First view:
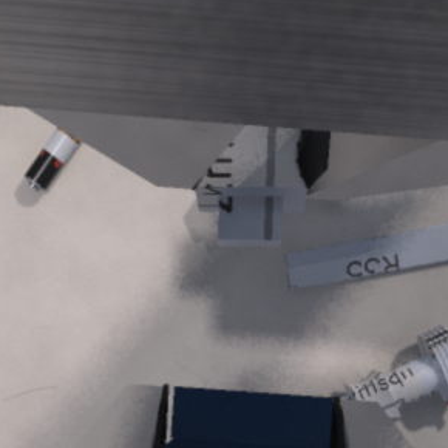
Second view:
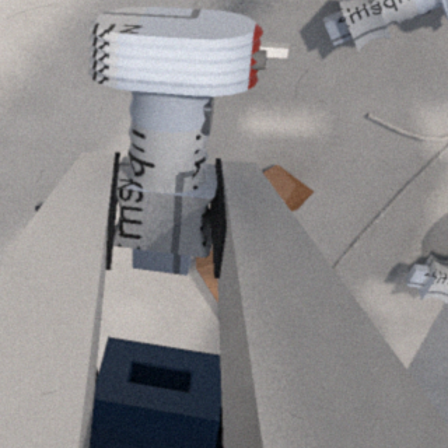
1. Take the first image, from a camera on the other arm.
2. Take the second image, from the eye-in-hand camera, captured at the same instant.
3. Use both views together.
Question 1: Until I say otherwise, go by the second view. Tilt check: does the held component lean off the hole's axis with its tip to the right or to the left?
right

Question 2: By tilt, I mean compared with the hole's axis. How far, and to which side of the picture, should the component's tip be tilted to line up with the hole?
2° to the left

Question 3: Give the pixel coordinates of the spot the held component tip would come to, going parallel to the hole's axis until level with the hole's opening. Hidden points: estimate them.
(152, 363)

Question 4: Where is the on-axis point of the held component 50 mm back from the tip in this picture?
(173, 47)

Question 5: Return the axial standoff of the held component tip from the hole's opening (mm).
29.5 mm

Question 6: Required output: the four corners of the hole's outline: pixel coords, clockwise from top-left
(133, 361), (191, 371), (189, 391), (128, 381)

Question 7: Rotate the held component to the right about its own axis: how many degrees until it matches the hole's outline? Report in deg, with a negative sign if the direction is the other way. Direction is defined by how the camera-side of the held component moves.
2

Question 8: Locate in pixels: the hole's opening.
(160, 376)

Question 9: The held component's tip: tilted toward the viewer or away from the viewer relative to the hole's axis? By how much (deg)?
toward, 5°

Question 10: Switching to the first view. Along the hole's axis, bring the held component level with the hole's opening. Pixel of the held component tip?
(237, 392)

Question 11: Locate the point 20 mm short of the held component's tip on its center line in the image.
(252, 142)

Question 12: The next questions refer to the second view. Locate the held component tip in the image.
(161, 266)

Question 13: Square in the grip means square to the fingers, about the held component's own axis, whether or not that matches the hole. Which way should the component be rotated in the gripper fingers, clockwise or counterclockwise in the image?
Counterclockwise

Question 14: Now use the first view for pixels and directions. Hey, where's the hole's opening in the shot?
(250, 393)

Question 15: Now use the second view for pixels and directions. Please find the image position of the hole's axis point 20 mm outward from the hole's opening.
(167, 311)

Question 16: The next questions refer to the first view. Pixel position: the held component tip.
(249, 243)

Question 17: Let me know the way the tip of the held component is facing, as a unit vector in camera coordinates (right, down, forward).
[-0.04, 1.00, -0.05]

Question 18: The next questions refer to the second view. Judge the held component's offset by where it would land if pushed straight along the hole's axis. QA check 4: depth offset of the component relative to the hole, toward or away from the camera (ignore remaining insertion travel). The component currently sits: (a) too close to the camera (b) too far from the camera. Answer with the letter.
b

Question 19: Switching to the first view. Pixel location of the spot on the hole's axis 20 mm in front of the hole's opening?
(259, 289)
